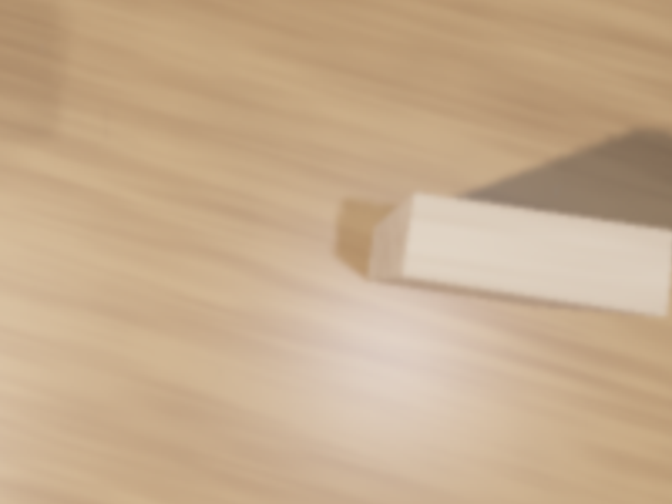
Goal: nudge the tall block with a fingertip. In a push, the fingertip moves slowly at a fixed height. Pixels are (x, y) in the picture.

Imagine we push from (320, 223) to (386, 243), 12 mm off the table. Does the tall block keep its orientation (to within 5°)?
Yes.
